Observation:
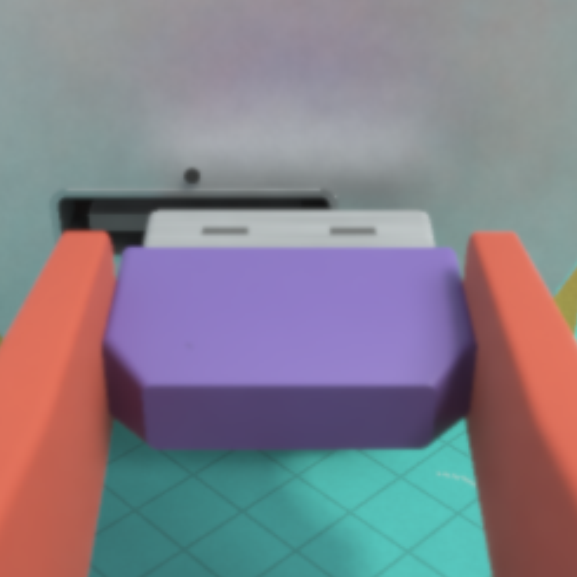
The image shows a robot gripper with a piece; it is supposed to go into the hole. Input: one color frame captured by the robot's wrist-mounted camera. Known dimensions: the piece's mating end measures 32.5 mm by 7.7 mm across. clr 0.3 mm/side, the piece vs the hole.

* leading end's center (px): [288, 239]
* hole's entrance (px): [195, 226]
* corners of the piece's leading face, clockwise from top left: [148, 210], [429, 210], [425, 267], [152, 267]
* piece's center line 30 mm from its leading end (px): [289, 395]
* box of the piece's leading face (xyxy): [148, 210, 429, 267]
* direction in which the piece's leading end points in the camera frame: [0.00, -0.58, 0.82]
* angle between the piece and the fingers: 0°
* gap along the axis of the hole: 0.0058 m
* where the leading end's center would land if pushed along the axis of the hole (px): [288, 215]
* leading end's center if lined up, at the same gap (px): [191, 250]

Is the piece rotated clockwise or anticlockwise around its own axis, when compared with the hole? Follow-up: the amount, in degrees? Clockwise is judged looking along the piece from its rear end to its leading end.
0°

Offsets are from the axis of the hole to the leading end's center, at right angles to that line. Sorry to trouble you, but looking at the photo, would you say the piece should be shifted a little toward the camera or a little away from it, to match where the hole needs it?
away

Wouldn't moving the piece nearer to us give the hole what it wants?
No

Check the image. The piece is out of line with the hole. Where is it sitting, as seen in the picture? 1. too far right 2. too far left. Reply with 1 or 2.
1

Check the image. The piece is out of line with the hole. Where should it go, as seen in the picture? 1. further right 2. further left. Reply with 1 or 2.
2

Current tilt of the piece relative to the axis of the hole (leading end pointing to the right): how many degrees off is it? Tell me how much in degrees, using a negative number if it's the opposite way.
0
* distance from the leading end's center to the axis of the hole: 0.0116 m
